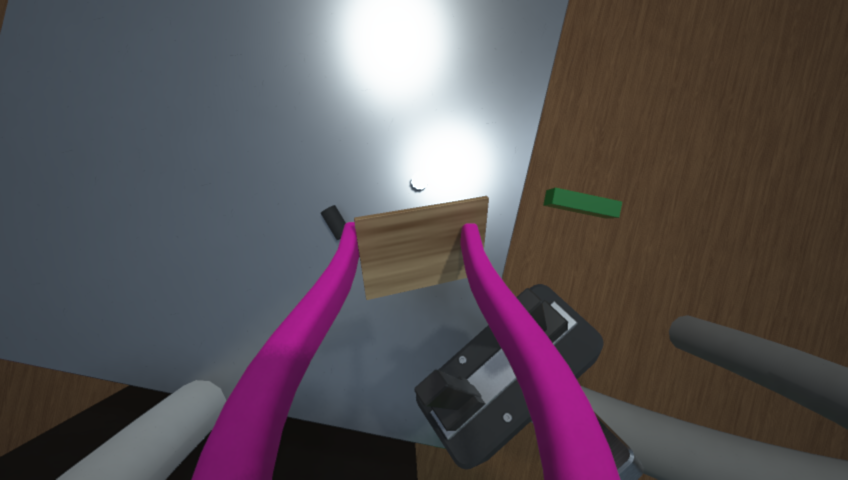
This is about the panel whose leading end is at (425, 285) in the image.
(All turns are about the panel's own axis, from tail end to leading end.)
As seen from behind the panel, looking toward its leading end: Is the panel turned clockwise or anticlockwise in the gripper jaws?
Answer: anticlockwise

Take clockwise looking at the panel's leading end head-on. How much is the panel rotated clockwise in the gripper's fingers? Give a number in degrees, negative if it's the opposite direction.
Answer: 16
